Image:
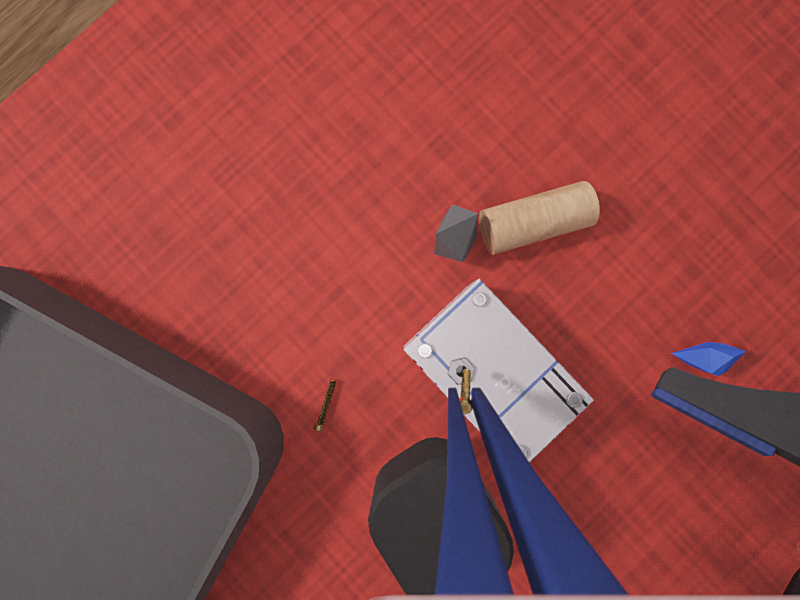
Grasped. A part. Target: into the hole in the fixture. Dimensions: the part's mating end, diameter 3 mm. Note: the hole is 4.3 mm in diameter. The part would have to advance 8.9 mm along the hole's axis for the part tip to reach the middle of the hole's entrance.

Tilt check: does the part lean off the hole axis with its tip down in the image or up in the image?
up

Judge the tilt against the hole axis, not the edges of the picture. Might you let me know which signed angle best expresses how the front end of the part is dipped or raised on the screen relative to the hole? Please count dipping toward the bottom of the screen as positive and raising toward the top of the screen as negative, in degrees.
-22°
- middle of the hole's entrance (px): (461, 371)
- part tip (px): (466, 372)
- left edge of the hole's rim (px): (455, 371)
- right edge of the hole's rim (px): (467, 371)
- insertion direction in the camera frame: [0.00, 0.05, 1.00]
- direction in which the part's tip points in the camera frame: [0.17, -0.33, 0.93]
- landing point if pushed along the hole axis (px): (463, 369)
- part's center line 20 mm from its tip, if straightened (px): (477, 380)
